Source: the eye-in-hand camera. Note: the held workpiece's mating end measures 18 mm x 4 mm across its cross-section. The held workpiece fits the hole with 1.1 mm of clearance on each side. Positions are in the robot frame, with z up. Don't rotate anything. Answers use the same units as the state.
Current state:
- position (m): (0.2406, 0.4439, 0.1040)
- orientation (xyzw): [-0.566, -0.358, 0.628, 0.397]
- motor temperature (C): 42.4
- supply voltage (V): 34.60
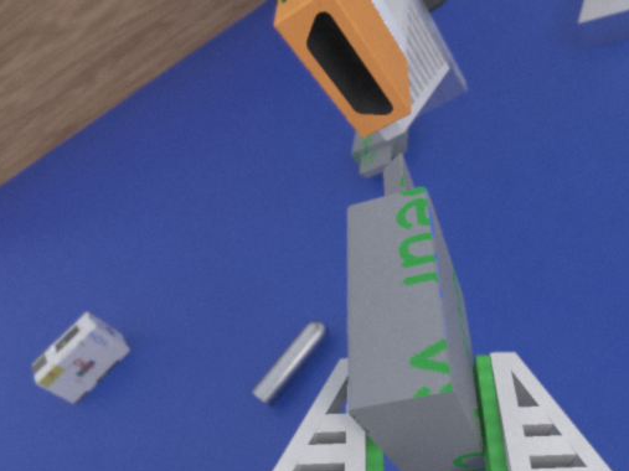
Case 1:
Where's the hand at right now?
(0.2406, 0.4439, 0.1040)
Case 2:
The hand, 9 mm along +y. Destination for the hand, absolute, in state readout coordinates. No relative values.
(0.2406, 0.4529, 0.1040)
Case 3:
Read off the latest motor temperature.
42.4 C
